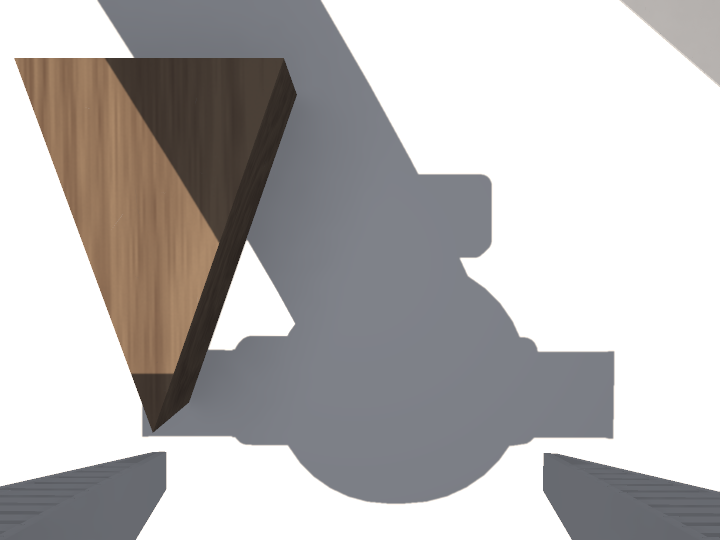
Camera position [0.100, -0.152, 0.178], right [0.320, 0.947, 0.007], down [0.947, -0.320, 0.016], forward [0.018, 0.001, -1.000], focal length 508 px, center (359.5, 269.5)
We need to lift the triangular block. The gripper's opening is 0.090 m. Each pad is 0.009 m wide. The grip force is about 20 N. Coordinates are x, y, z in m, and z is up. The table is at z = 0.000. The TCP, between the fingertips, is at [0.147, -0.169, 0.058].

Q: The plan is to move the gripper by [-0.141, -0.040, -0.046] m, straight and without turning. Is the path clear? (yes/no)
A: no

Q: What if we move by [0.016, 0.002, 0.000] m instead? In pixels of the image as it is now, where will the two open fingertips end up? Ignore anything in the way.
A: [195, 530] and [570, 531]

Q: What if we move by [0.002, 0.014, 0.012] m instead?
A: [211, 480] and [629, 481]
